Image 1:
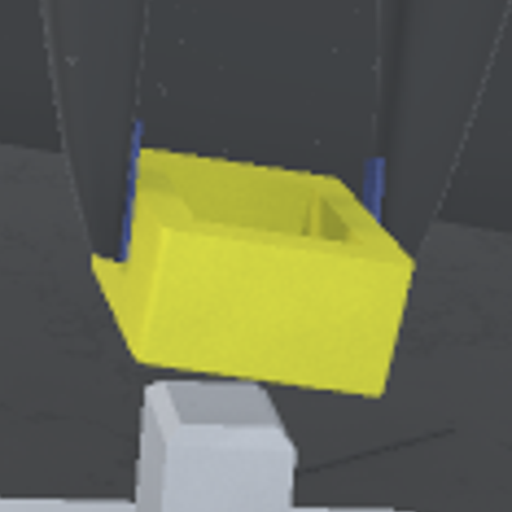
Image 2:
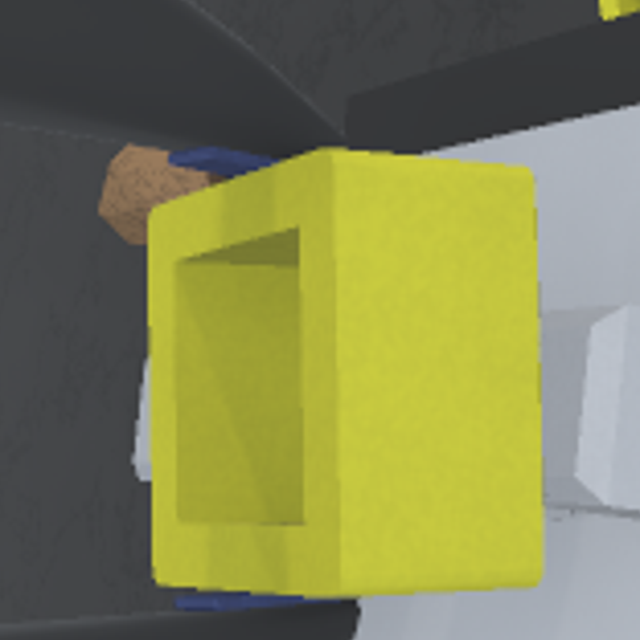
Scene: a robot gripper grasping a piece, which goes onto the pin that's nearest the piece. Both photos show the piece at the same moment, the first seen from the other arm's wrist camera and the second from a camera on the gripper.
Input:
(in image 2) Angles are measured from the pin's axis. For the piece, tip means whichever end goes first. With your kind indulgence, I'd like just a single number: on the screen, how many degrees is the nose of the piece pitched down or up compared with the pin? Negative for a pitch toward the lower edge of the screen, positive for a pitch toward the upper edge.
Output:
+7°
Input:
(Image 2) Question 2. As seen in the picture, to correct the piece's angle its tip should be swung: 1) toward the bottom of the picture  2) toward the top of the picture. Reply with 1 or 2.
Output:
1
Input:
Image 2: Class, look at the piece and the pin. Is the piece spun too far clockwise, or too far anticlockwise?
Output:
anticlockwise
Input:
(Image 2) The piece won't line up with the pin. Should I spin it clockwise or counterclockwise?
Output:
Spin it 2° clockwise.
